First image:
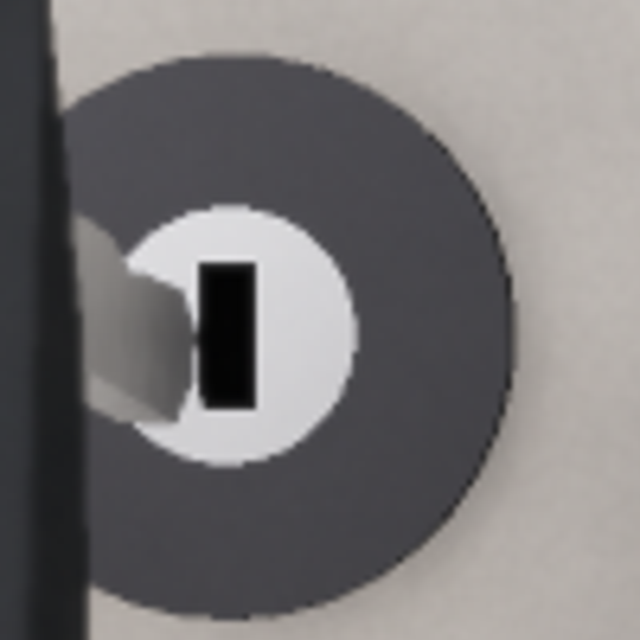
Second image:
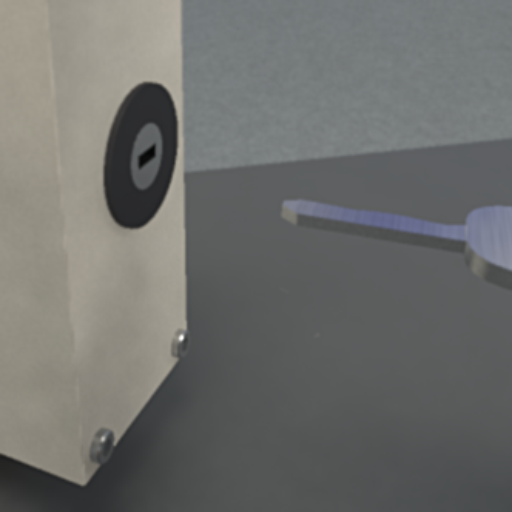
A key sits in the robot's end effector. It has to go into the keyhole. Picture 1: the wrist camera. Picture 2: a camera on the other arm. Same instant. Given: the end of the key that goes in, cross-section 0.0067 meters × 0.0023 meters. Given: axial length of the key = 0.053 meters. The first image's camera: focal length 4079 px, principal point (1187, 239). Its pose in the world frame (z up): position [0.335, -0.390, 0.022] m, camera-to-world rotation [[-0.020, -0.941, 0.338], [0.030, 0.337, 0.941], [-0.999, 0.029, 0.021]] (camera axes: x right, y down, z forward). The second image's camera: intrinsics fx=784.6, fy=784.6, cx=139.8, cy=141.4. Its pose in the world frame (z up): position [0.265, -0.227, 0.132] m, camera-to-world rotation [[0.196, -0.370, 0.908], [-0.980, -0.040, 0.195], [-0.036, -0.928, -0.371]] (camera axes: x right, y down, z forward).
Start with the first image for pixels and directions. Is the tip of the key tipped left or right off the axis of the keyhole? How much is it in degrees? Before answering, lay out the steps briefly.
Tip at (169, 356)
10 mm back along its center line: (112, 317)
If it were straight, that would be at (102, 348)
The difference has a component of 8.6 px right
At about 24.6 px/mm, that's 8.6 / 24.6 = 0.3 mm
Its rear end leans asin(0.3 / 10) = 2° that way, so its tip points left
So: Left, 2°
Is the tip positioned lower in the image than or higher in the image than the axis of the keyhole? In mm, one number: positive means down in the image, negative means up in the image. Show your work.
Tip at (169, 356), keyhole at (227, 335)
Gap along the axis ≈ 27.5 mm
Pushed straight in, it lands at (321, 372)
Its miss has a component of 37.2 px down in the image
Scale that way ≈ 20.17 px/mm
Offset = 37.2 / 20.17 = 1.8 mm
So: 1.8
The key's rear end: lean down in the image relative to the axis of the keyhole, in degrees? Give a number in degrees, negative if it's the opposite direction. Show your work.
Tip at (169, 356)
10 mm back along its center line: (112, 317)
If it were straight, that would be at (102, 348)
The difference has a component of 31.1 px up in the image
At about 24.75 px/mm, that's 31.1 / 24.75 = 1.3 mm
Its rear end leans asin(1.3 / 10) = 7° that way, so its tip points down in the image
So: -7
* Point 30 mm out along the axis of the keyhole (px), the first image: (44, 310)
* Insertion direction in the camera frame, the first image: [0.02, 0.06, 1.00]
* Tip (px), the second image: (282, 208)
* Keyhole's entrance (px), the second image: (146, 156)
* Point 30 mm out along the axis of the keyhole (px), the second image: (301, 182)
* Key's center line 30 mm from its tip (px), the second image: (467, 238)
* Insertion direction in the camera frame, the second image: [-0.89, -0.14, 0.44]
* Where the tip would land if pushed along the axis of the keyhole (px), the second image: (143, 182)
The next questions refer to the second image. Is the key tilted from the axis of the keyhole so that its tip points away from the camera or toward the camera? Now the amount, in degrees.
Toward, 7°
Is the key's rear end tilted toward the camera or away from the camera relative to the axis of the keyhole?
Away
